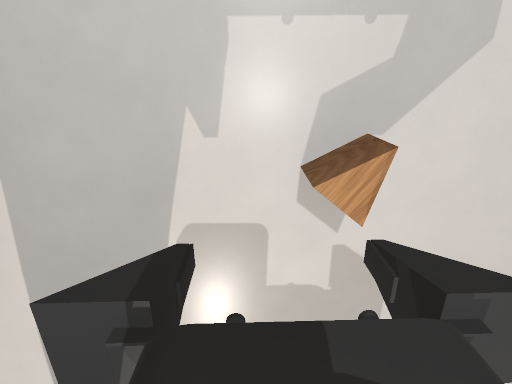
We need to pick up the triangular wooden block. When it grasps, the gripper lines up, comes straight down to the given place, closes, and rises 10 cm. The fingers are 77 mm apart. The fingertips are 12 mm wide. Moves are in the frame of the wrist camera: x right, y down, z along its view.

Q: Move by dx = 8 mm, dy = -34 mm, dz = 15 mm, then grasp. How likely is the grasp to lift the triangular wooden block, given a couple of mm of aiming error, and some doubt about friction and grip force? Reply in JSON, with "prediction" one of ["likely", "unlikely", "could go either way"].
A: {"prediction": "could go either way"}

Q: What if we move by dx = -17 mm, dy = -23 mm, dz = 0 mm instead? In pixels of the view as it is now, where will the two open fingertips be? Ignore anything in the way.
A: (157, 202) and (328, 199)

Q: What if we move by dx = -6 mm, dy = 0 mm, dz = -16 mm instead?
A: (169, 263) and (363, 259)
